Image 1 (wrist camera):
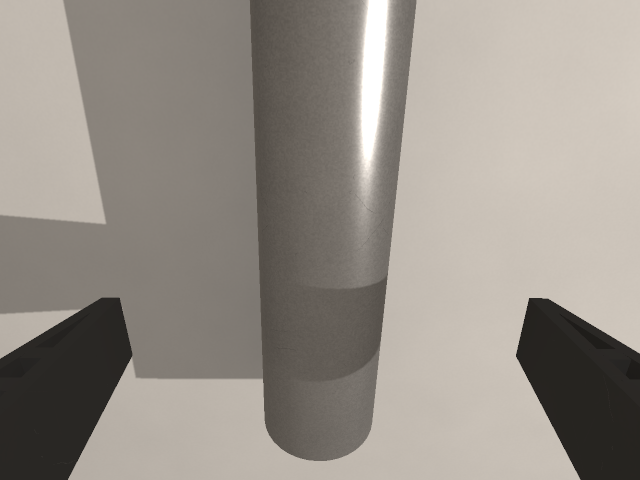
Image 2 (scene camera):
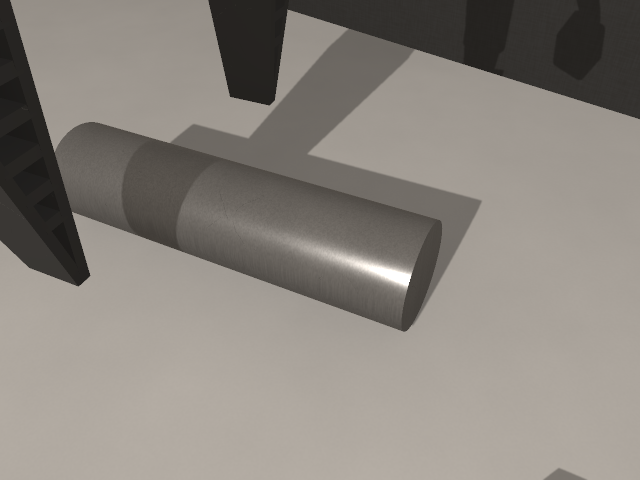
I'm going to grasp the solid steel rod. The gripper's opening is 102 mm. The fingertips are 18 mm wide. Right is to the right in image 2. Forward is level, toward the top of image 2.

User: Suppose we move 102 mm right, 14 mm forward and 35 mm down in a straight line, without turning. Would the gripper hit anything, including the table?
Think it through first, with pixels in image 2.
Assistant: Path of the gripper's tip: [173, 169] to [455, 218]
Height above the table: 30 mm to -5 mm
After 64 mm, a finger hits the solid steel rod at [313, 284].
Answer: Yes
